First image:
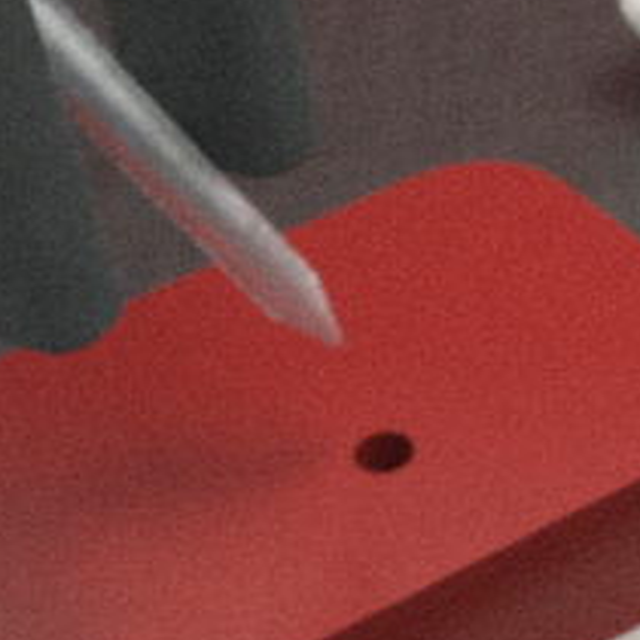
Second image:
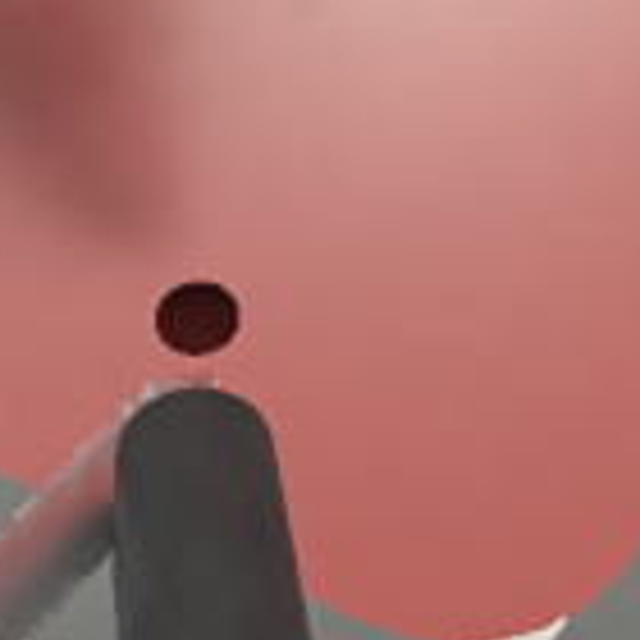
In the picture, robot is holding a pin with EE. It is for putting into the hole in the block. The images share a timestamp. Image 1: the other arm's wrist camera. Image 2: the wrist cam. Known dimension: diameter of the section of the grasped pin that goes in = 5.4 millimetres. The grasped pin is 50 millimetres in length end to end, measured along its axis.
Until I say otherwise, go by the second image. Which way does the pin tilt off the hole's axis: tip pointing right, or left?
Right
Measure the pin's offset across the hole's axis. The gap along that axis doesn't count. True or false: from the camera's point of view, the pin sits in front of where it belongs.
True
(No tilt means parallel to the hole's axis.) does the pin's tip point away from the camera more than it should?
yes
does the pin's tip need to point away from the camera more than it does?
no
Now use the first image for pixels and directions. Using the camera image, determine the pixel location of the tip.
(338, 342)
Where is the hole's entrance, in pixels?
(383, 452)
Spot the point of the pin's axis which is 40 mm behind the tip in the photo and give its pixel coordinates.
(67, 62)
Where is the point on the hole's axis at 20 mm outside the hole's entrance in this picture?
(350, 285)
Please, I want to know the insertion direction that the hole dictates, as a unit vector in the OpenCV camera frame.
[0.19, 0.76, 0.62]
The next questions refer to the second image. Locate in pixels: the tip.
(213, 375)
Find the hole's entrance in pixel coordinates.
(197, 318)
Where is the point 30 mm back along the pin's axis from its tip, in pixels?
(44, 554)
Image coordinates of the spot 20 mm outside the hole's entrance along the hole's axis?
(222, 473)
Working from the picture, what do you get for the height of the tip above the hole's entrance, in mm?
12.6 mm
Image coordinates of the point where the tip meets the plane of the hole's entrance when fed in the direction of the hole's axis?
(198, 283)
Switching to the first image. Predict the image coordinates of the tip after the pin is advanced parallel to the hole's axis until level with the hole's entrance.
(360, 444)
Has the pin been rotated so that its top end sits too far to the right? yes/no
no
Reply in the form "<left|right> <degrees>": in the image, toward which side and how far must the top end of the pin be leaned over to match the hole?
right 22
